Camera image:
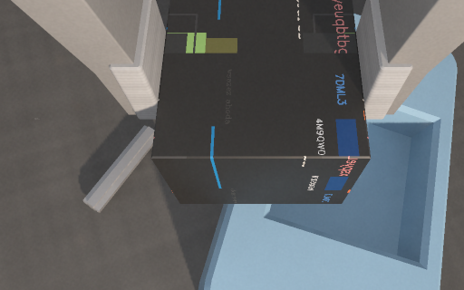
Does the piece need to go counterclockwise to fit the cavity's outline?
No

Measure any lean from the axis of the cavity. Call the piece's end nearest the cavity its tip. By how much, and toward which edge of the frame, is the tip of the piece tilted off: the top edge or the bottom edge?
3° toward the bottom edge

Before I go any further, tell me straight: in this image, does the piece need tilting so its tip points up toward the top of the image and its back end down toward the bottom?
Yes

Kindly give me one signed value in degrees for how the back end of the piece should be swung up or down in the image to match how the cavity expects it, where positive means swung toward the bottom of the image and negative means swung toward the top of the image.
+3°

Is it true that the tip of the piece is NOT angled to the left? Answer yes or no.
yes

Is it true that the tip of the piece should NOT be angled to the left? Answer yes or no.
no

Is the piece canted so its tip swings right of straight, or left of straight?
Right

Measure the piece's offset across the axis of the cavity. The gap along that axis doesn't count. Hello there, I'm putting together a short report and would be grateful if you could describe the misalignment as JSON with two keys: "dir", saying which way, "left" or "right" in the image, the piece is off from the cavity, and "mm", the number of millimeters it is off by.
{"dir": "left", "mm": 39.7}

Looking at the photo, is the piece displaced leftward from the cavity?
Yes

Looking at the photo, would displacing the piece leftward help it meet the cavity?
No

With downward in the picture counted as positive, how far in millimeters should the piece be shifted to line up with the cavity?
+7.4 mm

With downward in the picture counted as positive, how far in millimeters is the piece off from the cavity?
-7.4 mm
